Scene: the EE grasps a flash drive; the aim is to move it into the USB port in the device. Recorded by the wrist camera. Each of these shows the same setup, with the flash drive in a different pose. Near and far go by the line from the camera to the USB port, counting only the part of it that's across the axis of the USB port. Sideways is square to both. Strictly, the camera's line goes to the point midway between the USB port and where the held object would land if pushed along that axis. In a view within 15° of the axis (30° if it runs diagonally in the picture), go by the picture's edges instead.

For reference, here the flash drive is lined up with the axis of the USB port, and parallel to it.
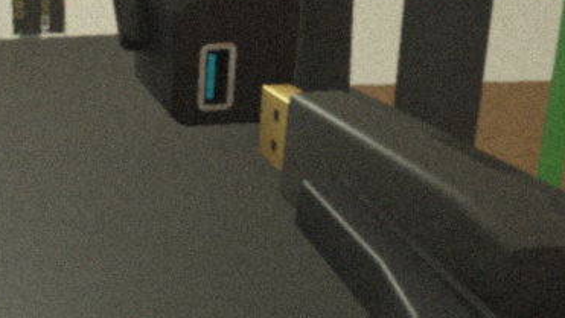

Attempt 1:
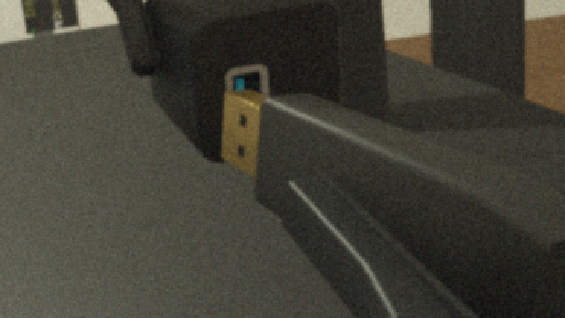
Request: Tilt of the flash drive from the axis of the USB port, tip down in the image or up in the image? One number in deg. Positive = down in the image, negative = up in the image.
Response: 2
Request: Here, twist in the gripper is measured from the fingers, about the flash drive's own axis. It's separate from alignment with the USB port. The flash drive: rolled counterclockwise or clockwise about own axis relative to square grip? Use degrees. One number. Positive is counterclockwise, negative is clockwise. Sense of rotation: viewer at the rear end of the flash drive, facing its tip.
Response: 0
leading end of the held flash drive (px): (235, 123)
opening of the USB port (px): (248, 104)
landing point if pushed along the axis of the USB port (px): (218, 109)

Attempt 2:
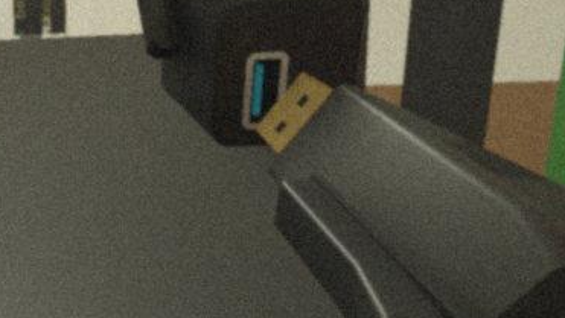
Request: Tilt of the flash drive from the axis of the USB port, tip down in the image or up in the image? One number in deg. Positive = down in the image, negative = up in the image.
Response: -5
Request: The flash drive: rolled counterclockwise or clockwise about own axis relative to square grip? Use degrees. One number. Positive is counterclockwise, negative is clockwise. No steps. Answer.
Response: -31
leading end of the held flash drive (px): (288, 106)
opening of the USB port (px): (264, 91)
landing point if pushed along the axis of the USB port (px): (264, 91)

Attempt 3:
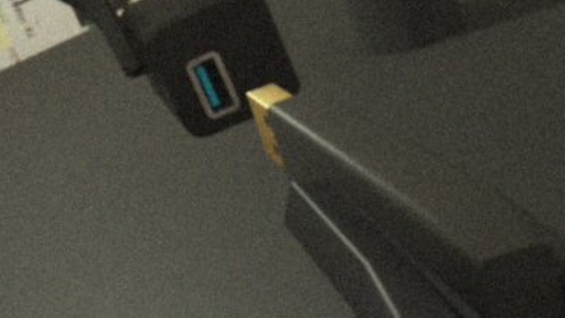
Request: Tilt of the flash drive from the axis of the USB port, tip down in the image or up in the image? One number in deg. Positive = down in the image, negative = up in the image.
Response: -1
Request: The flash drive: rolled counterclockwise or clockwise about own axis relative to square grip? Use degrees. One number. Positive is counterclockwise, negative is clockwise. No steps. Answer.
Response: 20
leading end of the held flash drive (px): (269, 118)
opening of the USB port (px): (213, 85)
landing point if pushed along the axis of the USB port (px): (212, 74)

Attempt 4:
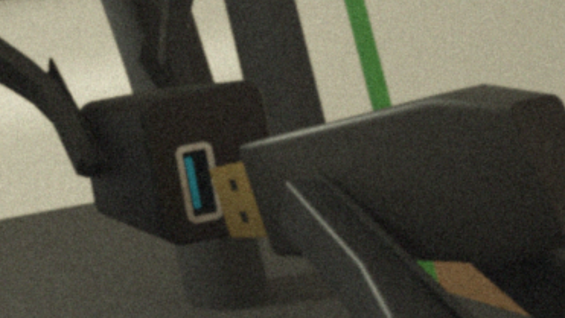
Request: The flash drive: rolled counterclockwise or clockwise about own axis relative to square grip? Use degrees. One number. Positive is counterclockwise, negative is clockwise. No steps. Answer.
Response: 11
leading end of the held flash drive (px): (231, 200)
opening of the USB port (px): (199, 182)
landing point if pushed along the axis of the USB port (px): (202, 193)

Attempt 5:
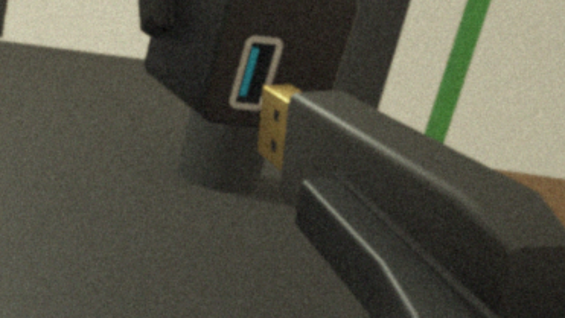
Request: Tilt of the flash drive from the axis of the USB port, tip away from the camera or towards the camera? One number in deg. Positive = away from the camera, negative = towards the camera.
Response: 4
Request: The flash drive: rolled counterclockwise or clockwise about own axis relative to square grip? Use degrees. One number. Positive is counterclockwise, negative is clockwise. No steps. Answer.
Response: 0
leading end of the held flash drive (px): (273, 118)
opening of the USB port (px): (255, 73)
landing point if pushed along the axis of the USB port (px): (230, 90)

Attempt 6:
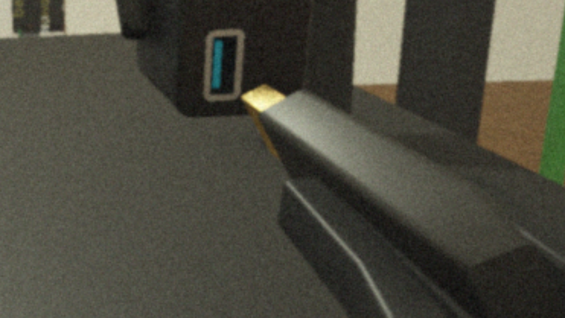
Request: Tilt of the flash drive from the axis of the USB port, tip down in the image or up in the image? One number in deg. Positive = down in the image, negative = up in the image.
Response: 0
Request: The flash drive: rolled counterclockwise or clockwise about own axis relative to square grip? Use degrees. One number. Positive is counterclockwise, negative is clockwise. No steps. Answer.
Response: 28
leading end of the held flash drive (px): (267, 118)
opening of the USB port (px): (223, 65)
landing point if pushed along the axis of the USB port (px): (222, 85)

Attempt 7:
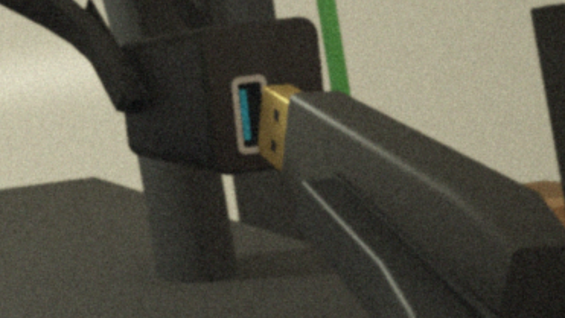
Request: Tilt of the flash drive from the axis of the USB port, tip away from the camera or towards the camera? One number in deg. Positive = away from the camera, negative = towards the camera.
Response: 12
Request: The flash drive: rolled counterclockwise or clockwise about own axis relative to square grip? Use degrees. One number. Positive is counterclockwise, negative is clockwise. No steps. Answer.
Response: 0
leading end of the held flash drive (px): (273, 118)
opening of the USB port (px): (252, 114)
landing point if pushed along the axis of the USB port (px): (232, 115)
